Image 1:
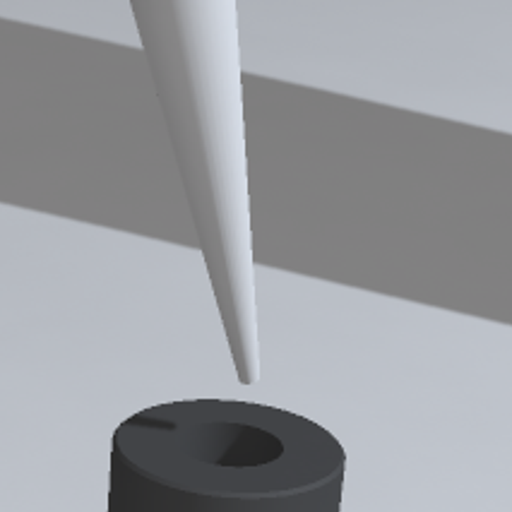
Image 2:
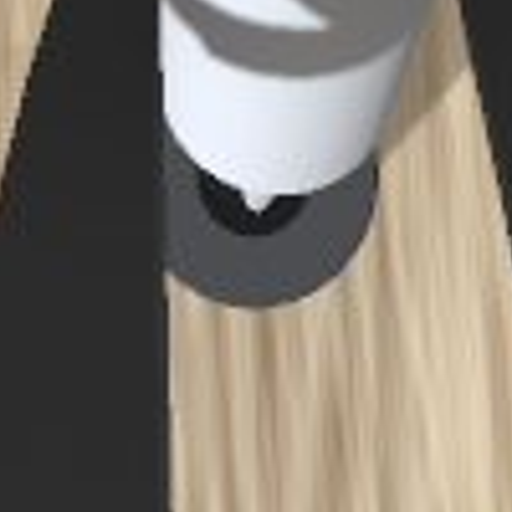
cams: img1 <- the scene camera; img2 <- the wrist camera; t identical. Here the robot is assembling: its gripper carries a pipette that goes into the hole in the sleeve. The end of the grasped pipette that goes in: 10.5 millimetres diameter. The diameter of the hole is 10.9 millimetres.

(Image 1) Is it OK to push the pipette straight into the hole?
No. Swing the pipette's back end 14° right and 6° away from the camera, pivoting on its leading end. Move the pipette 1.4 mm left and 1.0 mm towards the camera. Then slide it straight in.
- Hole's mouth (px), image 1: (229, 444)
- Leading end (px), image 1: (249, 379)
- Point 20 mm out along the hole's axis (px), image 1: (246, 252)
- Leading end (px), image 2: (257, 199)
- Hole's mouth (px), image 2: (253, 175)
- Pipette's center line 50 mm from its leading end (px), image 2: (280, 52)
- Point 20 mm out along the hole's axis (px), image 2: (256, 188)
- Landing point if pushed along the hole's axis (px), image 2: (256, 194)
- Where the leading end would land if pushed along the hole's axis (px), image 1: (243, 441)
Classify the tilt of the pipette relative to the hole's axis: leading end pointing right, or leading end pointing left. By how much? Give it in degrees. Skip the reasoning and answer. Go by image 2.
Left, 1°
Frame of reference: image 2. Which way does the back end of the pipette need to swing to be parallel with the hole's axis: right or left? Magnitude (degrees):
Left, 1°
